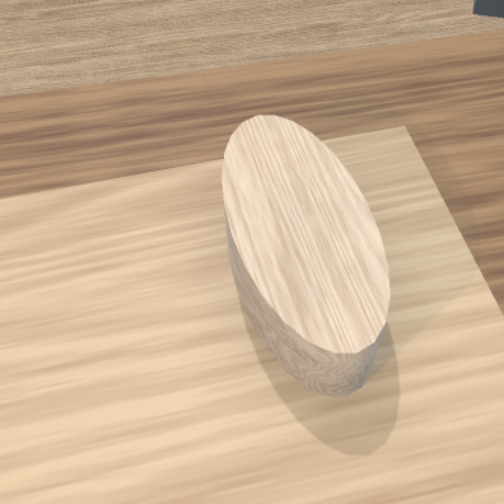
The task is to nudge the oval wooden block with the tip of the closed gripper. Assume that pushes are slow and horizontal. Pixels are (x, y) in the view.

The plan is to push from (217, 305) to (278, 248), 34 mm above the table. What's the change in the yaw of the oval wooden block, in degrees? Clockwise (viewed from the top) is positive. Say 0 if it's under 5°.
0
